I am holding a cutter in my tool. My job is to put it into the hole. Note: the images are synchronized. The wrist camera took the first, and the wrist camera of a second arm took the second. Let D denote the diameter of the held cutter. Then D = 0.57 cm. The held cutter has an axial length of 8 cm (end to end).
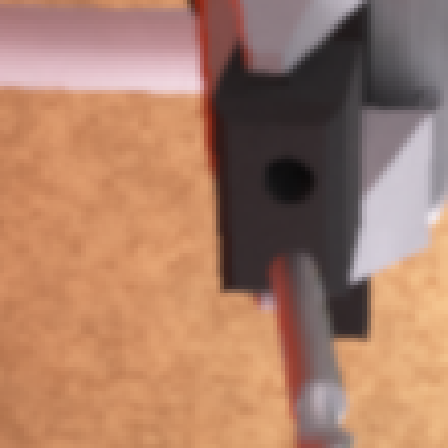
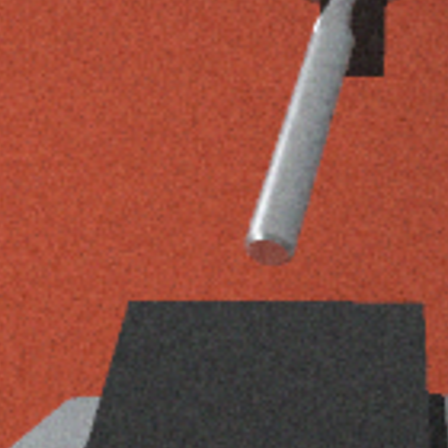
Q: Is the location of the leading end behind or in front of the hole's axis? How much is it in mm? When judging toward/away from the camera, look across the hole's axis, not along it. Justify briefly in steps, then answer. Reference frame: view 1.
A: View 1: leading end at [293, 271], hole at [288, 180]
View 2: leading end at [267, 253], hole at [322, 338]
Let g be the gap along the axis, d the offset away from view 1's camera, and s the offset to the right in view 1
s ≈ 3.6 mm
In view 1 it looks 10.4 mm out along the axis: 0.48 g + 0.88 d - 0.02 s = 10.4
In view 2 it looks 8.8 mm out along the axis: 0.69 g - 0.24 d + 0.68 s = 8.8
Solving: g = 11.2 mm, d = 5.8 mm
=> behind, 5.8 mm

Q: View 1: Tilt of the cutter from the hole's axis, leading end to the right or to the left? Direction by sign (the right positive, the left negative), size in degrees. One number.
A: -9

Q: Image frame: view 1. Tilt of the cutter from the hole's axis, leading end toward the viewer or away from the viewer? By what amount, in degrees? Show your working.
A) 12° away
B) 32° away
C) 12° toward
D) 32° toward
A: Leading end at [293, 271]
30 mm back along its center line: [313, 380]
If it were straight, that would be at [251, 423]
The difference has a component of 50.4 px toward the viewer
At about 7.97 px/mm, that's 50.4 / 7.97 = 6.3 mm
Its rear end leans asin(6.3 / 30) = 12° that way, so its leading end points away from the viewer
=> A

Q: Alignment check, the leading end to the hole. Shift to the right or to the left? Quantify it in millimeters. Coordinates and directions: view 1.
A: left, 3.6 mm

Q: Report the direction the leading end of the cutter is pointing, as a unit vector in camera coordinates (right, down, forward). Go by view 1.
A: [-0.20, -0.27, 0.94]

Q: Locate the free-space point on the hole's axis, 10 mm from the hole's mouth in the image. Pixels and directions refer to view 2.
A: [327, 273]

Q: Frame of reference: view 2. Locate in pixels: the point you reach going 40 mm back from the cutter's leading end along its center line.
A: [337, 23]

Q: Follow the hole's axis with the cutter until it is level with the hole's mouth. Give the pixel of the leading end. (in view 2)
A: [257, 323]

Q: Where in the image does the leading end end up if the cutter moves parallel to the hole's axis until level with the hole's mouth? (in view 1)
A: [305, 226]

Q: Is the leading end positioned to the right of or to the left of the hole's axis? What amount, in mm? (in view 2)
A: left, 6.8 mm

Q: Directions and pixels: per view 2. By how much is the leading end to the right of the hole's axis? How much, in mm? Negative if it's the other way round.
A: -6.8
